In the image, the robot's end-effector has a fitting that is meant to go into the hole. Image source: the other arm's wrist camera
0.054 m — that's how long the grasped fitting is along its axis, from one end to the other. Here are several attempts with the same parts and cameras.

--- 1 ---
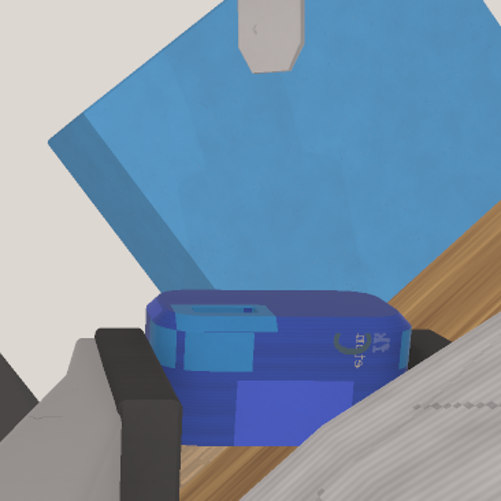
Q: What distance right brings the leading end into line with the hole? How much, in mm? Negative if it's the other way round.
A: -3.9
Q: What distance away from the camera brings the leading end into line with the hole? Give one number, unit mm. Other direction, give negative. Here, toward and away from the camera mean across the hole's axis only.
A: -1.5
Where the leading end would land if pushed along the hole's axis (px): (256, 308)
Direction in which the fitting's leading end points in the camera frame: [0.04, 0.98, 0.18]

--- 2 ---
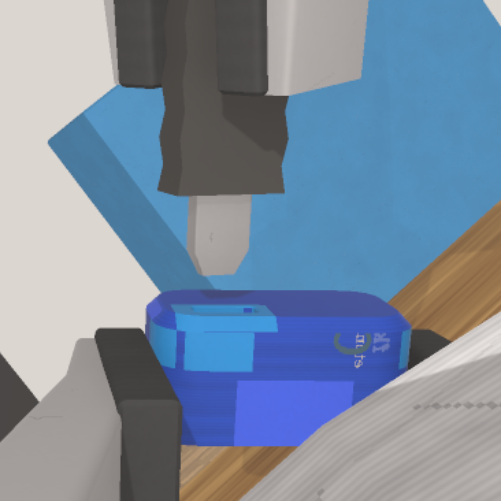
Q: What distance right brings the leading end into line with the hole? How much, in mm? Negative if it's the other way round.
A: 1.3
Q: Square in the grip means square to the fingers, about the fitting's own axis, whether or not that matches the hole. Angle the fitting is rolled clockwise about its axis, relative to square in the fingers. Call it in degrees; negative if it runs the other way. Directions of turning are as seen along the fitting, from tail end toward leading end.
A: 21
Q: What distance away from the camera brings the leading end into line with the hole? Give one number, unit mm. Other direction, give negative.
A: -1.1
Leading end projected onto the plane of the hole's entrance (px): (214, 306)
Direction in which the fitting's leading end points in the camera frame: [-0.01, 0.96, 0.27]

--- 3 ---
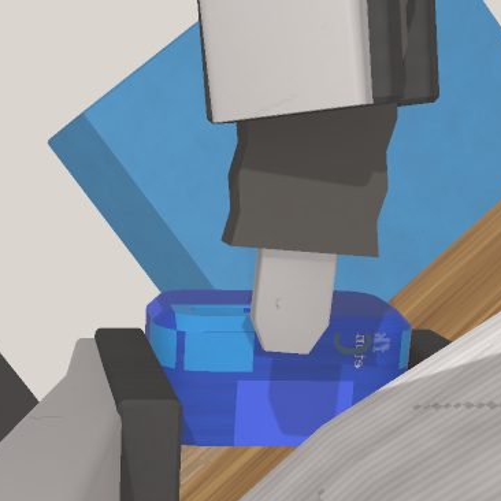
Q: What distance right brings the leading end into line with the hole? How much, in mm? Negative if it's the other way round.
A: -6.8
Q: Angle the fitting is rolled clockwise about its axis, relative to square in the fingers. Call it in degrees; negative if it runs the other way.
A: -28
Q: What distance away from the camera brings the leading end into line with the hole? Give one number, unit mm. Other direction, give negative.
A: 27.8
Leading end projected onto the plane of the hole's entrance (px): (283, 371)
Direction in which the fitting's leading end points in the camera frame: [-0.08, 0.98, 0.19]

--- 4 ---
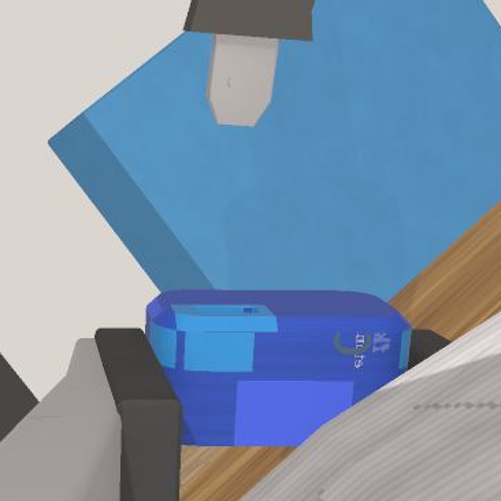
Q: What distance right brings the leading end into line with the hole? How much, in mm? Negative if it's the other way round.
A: 0.0
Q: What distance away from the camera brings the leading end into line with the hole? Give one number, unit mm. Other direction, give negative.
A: 0.0
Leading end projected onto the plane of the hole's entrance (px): (224, 309)
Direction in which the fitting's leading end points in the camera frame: [-0.08, 0.95, 0.31]

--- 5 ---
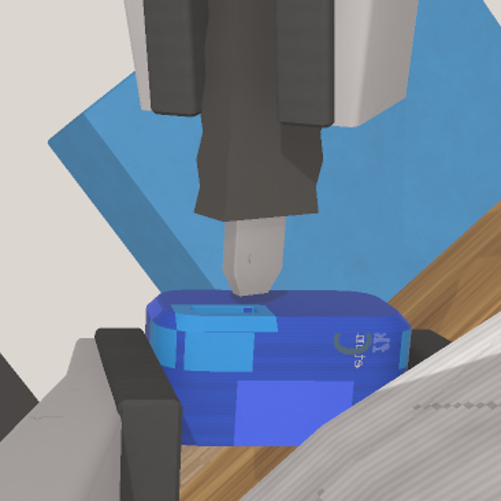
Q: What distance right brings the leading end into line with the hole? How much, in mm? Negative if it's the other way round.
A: -3.1
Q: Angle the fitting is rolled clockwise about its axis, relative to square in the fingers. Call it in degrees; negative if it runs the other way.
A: 24
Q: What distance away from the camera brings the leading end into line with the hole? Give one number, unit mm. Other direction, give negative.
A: -2.5
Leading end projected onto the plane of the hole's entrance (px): (249, 306)
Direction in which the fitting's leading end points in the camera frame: [0.00, 0.95, 0.32]

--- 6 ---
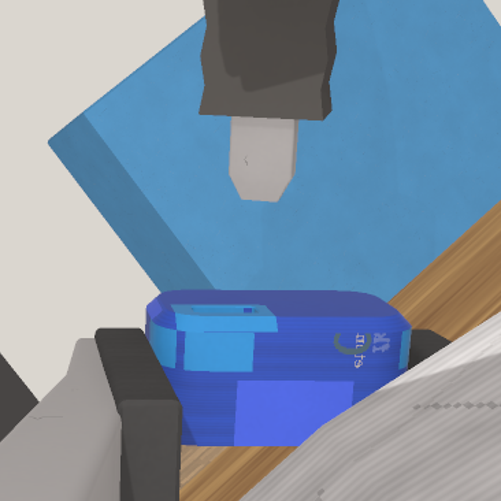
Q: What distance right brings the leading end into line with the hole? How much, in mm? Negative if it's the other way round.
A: -3.5
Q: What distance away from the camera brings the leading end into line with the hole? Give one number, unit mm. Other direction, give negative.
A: 2.9
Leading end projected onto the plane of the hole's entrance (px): (253, 315)
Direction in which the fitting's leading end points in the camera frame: [0.03, 0.92, 0.40]

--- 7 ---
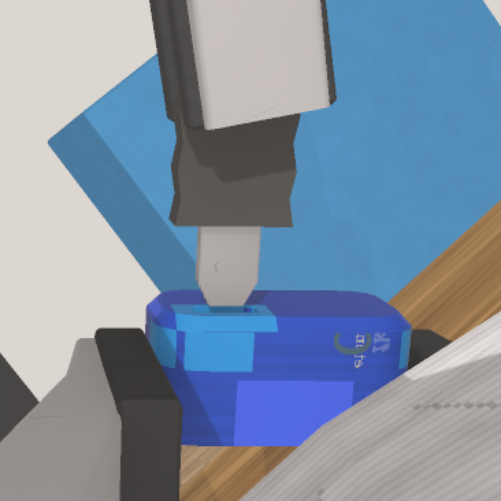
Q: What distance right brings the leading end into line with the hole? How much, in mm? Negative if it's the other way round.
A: 0.0
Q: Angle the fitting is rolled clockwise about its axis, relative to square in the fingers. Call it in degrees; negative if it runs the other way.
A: 0
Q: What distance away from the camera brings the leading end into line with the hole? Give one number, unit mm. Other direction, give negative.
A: 0.0
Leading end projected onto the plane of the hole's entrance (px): (224, 309)
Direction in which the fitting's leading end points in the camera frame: [-0.01, 0.96, 0.27]

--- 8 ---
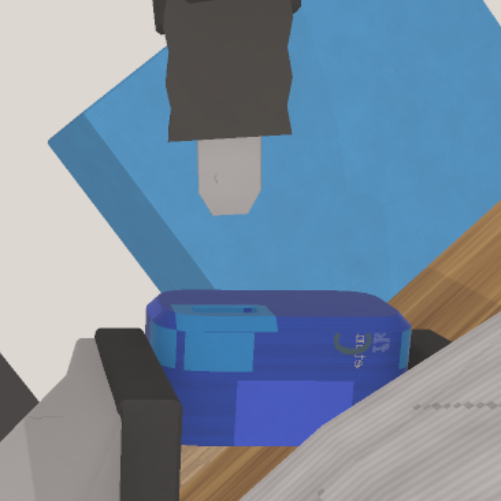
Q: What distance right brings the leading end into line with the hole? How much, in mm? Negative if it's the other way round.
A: 0.0
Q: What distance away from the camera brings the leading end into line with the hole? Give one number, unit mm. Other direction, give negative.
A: 0.2
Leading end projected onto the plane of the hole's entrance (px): (224, 309)
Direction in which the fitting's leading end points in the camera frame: [0.10, 0.88, 0.46]
